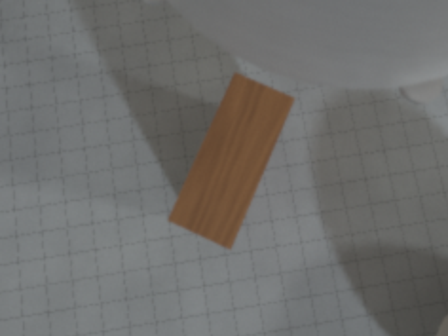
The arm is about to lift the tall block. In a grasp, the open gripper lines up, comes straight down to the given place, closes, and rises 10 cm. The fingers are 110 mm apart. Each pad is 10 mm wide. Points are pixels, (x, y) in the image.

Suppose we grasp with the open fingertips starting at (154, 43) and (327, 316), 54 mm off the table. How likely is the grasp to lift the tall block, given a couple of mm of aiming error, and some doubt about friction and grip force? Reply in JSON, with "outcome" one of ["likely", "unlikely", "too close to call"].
{"outcome": "likely"}
